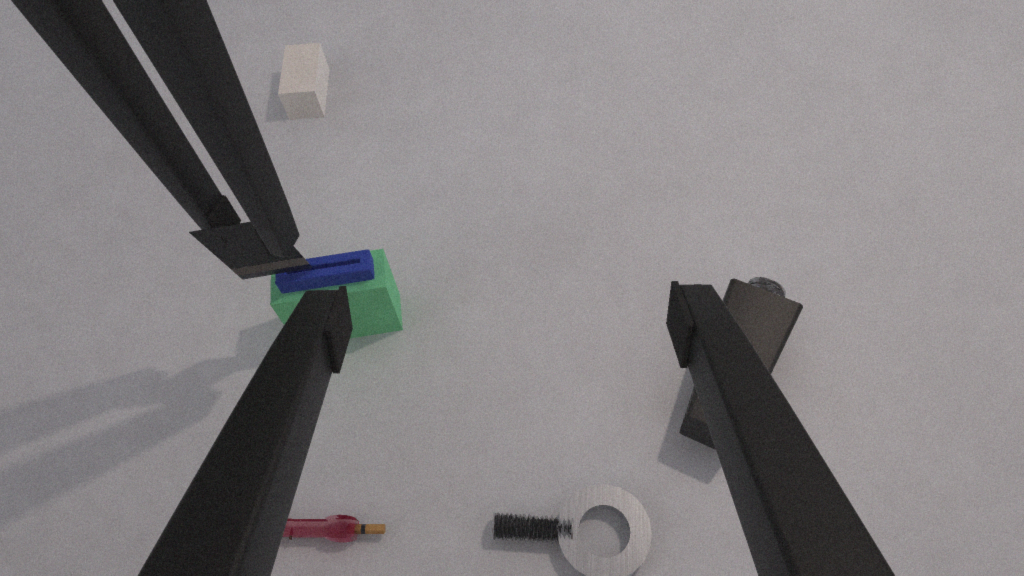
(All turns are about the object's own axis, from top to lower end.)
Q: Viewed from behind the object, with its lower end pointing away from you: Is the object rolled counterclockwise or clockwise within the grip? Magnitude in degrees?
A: 26° counterclockwise
